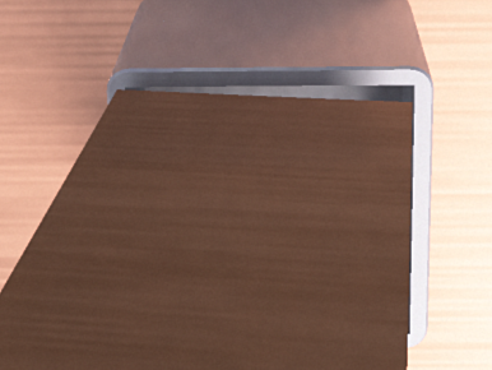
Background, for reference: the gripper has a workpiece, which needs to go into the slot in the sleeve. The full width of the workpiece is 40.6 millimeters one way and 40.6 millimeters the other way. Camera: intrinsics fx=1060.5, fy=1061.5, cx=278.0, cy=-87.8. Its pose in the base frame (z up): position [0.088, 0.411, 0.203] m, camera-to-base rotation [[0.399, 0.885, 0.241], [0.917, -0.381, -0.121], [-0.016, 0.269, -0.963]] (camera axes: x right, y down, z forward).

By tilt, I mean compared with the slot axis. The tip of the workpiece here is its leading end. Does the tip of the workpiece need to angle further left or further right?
Further left
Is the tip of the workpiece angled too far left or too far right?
Too far right
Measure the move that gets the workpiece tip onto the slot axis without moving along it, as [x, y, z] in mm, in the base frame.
[2.0, 0.0, 0.0]
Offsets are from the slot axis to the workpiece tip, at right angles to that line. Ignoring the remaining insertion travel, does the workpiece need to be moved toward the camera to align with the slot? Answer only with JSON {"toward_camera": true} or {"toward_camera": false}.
{"toward_camera": false}
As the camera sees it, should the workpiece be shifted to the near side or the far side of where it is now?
the far side
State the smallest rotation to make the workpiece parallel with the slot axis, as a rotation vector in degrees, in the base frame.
[-7, 0, 0]
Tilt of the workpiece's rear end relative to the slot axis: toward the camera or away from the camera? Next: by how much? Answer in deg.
Away, 3°
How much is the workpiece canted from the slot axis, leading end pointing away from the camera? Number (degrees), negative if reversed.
-3
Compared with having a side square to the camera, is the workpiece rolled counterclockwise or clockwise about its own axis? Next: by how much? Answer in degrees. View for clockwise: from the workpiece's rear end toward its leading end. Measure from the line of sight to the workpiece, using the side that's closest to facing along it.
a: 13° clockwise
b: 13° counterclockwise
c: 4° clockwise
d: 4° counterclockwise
b
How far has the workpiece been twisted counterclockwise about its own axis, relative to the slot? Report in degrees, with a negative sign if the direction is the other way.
0
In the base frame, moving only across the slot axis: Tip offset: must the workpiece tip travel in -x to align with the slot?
No
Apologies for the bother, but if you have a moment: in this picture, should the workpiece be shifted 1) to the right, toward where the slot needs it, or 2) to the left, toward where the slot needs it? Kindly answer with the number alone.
1
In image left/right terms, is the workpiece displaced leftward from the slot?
Yes
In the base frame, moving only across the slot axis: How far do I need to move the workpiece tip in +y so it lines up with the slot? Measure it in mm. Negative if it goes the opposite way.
0.0
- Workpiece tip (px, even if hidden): (266,220)
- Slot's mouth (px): (272,214)
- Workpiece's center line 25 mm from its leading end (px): (237,341)
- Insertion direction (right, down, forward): [0.02, -0.27, 0.96]
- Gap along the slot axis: 4.4 mm
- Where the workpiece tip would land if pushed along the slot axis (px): (267,203)
